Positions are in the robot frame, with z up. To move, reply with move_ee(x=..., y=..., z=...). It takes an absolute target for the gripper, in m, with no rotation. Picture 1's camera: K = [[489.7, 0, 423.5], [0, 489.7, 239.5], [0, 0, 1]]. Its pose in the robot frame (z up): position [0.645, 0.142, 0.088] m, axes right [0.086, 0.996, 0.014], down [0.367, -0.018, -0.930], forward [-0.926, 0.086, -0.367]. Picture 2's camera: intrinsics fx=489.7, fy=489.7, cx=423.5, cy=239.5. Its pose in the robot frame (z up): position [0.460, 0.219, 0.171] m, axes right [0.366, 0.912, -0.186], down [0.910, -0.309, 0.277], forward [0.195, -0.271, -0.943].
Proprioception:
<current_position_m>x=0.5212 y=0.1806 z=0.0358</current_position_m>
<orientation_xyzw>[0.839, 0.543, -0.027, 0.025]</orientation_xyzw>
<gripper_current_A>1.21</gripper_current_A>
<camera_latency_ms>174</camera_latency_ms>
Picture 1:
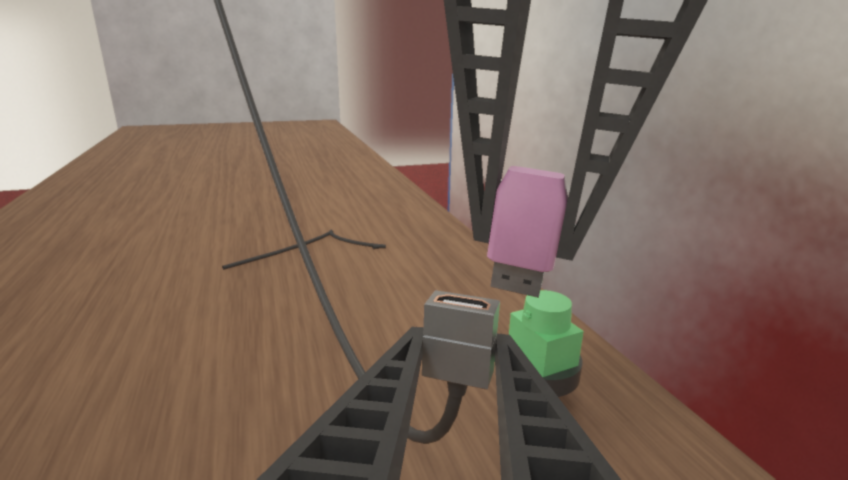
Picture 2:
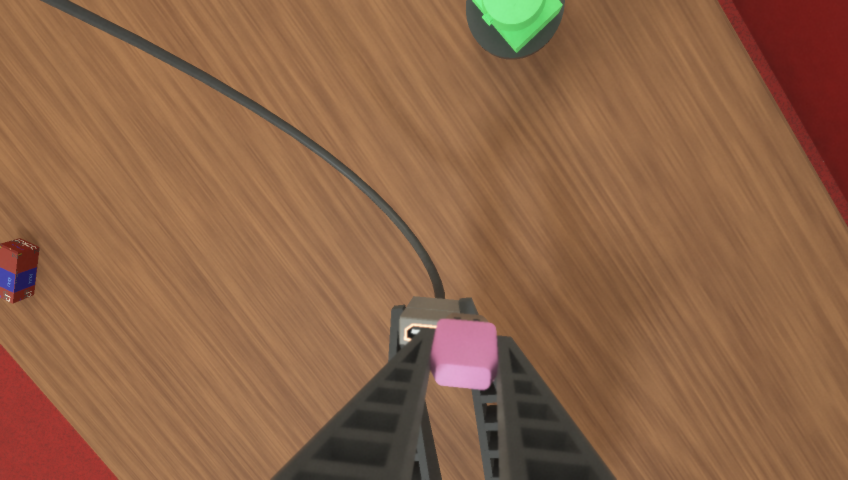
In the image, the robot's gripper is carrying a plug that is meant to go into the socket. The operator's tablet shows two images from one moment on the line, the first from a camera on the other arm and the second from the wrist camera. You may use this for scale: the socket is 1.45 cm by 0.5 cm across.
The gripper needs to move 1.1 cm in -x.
move_ee(x=0.5102, y=0.1806, z=0.0358)

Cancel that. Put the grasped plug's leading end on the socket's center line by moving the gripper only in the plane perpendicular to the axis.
move_ee(x=0.5229, y=0.1651, z=0.0364)
